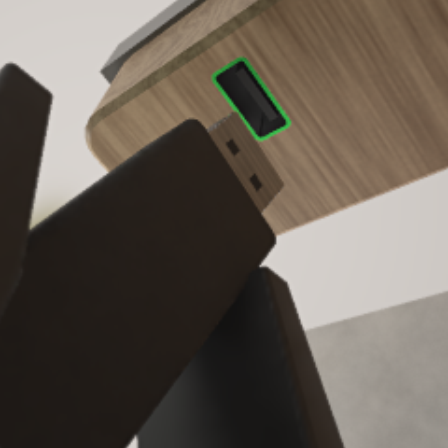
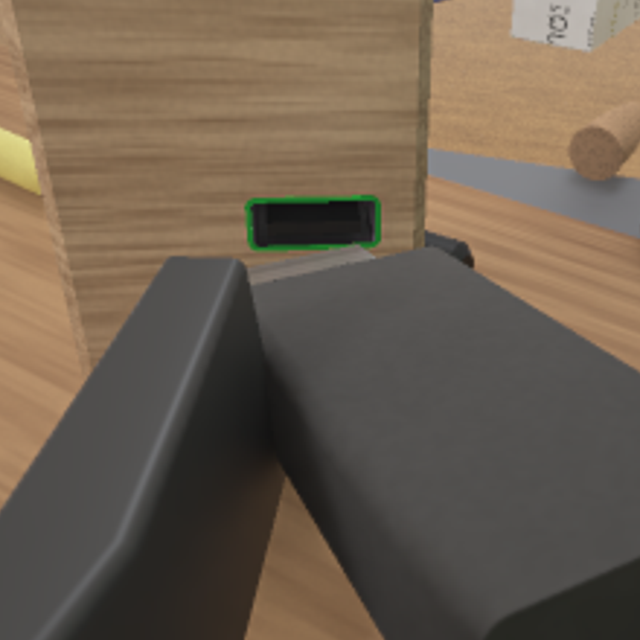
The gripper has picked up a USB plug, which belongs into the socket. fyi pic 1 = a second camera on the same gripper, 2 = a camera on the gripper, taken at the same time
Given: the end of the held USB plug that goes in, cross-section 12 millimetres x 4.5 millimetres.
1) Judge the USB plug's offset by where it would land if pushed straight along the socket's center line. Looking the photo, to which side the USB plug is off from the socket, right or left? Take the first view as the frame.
Right
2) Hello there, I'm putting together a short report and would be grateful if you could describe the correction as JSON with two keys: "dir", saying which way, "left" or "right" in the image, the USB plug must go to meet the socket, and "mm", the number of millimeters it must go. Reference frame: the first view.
{"dir": "left", "mm": 1}
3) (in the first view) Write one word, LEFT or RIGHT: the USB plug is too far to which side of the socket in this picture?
RIGHT
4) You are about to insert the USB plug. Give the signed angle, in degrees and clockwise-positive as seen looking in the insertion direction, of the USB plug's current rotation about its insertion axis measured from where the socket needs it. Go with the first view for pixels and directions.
-3.8°
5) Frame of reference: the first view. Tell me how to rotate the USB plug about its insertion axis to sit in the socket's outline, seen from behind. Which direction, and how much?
Clockwise, 3.8 degrees
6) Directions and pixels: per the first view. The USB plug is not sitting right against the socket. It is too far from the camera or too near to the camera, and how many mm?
Too far from the camera, by 2 mm.
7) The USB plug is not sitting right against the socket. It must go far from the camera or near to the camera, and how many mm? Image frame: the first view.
Near to the camera, by 2 mm.
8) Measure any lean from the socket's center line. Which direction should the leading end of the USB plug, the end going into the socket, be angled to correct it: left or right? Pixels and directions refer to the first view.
left
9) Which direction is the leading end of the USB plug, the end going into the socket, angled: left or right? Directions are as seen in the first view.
right
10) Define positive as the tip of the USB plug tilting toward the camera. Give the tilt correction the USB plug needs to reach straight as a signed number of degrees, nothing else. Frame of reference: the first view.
4.5
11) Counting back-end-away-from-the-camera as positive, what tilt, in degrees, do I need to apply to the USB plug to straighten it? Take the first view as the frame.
4.5 degrees
